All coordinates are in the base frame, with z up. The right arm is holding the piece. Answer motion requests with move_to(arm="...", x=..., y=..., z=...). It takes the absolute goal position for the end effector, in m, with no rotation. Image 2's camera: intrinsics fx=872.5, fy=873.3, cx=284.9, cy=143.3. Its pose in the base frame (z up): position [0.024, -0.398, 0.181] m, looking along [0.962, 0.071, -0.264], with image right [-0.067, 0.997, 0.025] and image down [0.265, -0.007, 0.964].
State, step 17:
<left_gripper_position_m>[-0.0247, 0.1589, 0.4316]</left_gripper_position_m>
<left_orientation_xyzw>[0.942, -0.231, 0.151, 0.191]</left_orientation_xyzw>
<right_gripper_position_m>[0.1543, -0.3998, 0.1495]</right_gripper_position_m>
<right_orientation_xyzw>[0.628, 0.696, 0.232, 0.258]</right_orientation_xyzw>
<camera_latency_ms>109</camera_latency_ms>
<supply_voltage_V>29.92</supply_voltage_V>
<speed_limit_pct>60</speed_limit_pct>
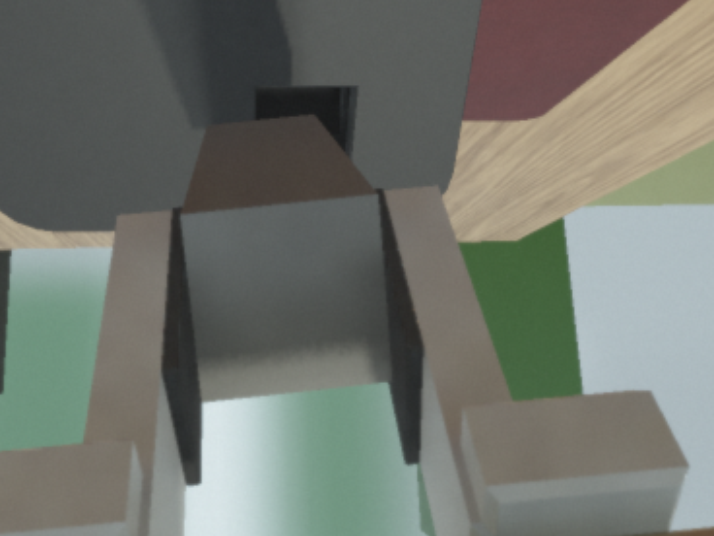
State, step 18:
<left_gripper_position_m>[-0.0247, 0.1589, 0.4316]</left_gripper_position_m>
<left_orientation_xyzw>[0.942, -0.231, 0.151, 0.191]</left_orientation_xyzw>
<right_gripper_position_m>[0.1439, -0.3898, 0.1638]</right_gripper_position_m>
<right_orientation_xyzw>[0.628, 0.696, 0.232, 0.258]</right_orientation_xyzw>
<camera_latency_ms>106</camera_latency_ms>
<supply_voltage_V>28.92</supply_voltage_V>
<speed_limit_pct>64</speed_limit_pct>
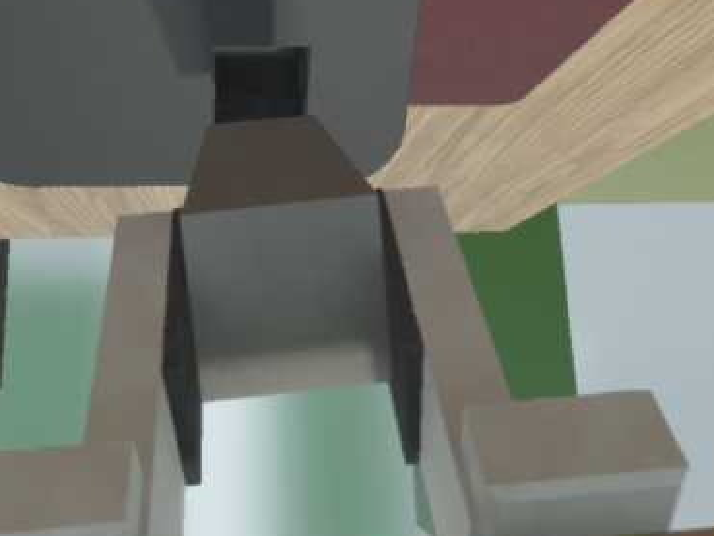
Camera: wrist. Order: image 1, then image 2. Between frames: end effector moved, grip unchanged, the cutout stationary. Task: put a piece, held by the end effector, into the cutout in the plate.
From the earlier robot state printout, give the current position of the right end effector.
[0.1439, -0.3898, 0.1638]
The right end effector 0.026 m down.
move_to(arm="right", x=0.1439, y=-0.3898, z=0.1378)
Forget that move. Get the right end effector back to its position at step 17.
move_to(arm="right", x=0.1543, y=-0.3998, z=0.1495)
